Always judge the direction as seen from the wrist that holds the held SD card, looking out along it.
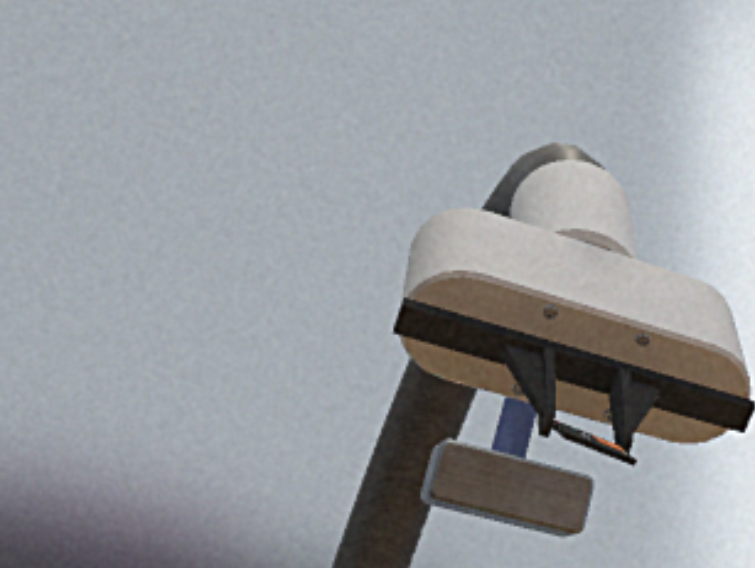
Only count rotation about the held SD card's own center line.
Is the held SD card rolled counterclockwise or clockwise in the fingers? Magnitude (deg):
counterclockwise, 6°
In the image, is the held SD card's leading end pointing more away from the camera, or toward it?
toward
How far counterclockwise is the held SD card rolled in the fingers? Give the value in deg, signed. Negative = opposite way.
6
